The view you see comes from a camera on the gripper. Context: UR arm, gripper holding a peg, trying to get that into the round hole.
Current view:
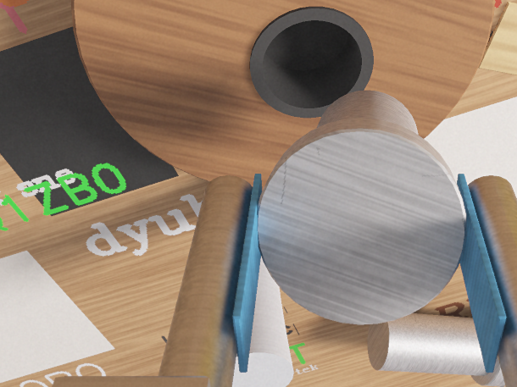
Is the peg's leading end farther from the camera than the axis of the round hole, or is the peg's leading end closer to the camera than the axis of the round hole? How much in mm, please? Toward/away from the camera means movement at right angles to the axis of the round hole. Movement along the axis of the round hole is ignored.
farther, 6 mm
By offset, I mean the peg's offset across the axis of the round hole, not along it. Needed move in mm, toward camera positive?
6 mm
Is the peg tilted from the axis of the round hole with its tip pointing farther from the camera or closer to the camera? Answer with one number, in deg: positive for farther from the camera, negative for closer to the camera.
25
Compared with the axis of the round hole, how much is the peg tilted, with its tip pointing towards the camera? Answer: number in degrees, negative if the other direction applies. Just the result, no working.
-25
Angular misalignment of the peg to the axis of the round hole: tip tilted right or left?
right
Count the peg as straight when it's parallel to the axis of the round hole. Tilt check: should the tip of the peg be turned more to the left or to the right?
left
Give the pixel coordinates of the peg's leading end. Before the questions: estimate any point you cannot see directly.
[366, 141]
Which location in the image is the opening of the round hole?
[312, 66]
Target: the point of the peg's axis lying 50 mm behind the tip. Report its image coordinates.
[362, 195]
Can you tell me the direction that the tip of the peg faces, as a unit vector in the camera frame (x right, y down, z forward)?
[0.08, -0.30, 0.95]
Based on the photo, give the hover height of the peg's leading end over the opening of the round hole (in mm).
39 mm
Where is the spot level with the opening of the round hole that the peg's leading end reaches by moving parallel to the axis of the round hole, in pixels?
[346, 74]
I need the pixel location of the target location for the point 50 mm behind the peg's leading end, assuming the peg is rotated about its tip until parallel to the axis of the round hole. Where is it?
[404, 264]
